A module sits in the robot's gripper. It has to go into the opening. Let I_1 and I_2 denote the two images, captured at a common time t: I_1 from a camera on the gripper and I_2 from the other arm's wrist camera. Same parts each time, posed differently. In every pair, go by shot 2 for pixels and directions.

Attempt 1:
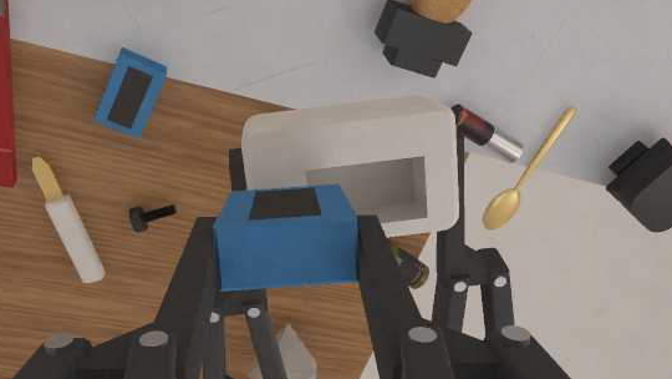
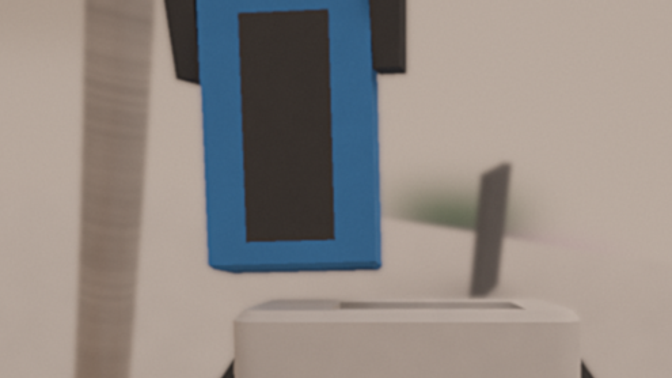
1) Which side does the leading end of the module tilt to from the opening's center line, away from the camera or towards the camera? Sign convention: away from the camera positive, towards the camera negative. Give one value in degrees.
-5

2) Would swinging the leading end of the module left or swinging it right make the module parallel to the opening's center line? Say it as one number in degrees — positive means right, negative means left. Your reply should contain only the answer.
-1

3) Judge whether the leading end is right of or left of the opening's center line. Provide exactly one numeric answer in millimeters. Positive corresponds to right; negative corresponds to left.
-25.6

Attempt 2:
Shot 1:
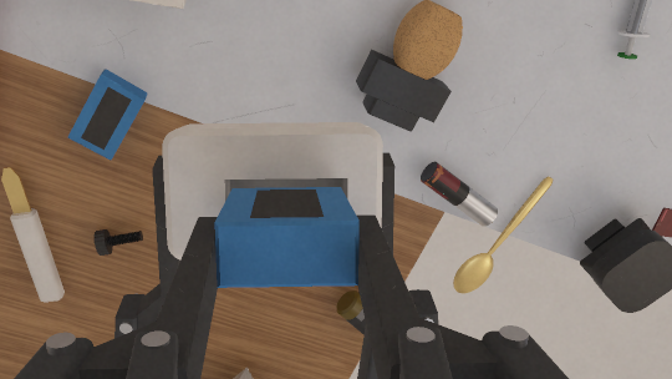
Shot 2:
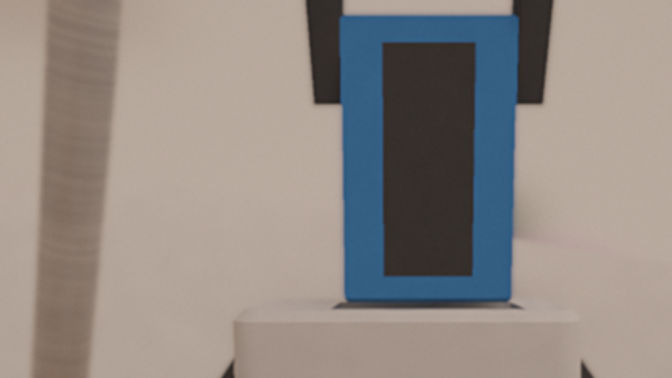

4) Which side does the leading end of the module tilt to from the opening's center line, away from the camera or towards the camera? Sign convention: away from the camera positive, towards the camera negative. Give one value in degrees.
0

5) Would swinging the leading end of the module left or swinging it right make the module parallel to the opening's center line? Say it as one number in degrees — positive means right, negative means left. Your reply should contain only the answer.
0

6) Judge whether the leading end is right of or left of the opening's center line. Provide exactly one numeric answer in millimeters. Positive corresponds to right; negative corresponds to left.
0.0
